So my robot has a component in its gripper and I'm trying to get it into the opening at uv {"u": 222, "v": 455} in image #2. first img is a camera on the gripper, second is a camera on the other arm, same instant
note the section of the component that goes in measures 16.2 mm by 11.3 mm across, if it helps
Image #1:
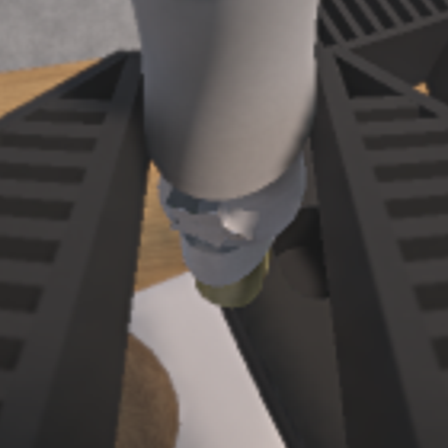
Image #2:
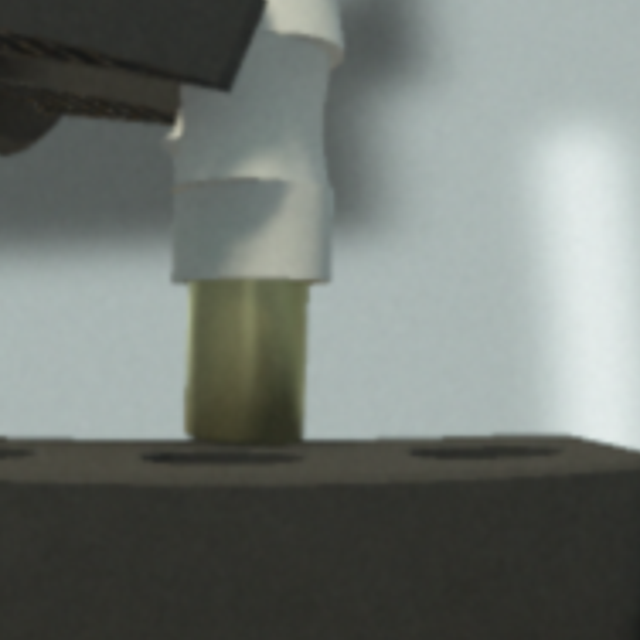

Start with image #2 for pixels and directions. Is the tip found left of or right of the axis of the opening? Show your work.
Tip at x=243, y=438, opening at x=222, y=455
Gap along the axis ≈ 0.4 mm
Pushed straight in, it lands at x=243, y=441
Its miss has a component of 20.6 px right
Scale that way ≈ 8.39 px/mm
Offset = 20.6 / 8.39 = 2.5 mm
So: Right
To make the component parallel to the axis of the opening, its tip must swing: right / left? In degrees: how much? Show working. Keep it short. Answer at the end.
Tip at x=243, y=438
50 mm back along its center line: x=253, y=59
If it were straight, that would be at x=242, y=60
The difference has a component of 11.3 px right
At about 7.46 px/mm, that's 11.3 / 7.46 = 1.5 mm
Its rear end leans asin(1.5 / 50) = 2° that way, so its tip points left
So: Right, 2 degrees
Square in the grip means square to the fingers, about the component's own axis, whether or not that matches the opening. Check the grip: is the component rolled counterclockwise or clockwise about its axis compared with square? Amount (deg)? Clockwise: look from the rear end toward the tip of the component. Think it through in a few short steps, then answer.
Across its tip, its midline runs from x=197, y=432 to x=292, y=444
Square in the fingers, that would run from x=188, y=434 to x=300, y=442
So it's rolled about 17° clockwise
So: Clockwise, 17 degrees
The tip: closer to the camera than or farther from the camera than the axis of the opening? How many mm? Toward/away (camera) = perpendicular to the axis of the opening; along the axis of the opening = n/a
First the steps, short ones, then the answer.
Image #2: tip at x=243, y=438, opening at x=222, y=455
Image #1: tip at x=233, y=266, opening at x=316, y=250
Let g be the gap along the axis, d the offset away from image #2's camera, and s the offset to the right in image #2
s ≈ 2.5 mm
In image #2 it looks 2.2 mm out along the axis: 0.99 g + 0.13 d = 2.2
In image #1 it looks -12.9 mm across the axis (right is positive): -0.81 d - 0.59 s = -12.9
Solving: g = 0.4 mm, d = 14.1 mm
So: Farther, 14.1 mm
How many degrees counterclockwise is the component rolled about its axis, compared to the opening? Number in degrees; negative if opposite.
-39
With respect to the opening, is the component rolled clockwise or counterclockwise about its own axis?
Clockwise
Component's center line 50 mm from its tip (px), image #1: x=230, y=105
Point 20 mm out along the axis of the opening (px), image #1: x=326, y=202
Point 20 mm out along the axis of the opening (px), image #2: x=222, y=275
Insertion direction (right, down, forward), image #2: [0.00, 1.00, -0.06]
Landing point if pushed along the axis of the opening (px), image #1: x=233, y=267
